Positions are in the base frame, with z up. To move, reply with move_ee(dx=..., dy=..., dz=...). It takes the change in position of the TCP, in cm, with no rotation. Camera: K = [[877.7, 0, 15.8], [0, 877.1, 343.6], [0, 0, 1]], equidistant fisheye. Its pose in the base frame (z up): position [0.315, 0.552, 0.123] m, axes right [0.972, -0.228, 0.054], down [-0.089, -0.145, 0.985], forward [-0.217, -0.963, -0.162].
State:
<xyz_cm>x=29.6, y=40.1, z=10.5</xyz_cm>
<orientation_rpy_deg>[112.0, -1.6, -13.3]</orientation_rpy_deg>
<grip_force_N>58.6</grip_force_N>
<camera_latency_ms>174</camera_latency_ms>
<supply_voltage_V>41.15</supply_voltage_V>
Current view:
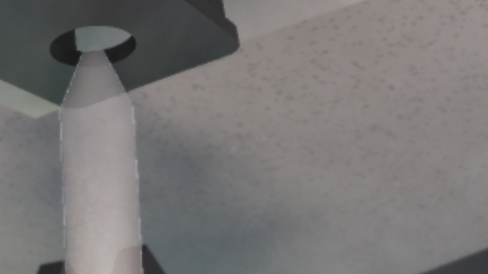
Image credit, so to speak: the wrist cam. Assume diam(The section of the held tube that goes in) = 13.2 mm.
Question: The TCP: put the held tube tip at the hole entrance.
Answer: move_ee(dx=0.0, dy=0.0, dz=0.0)
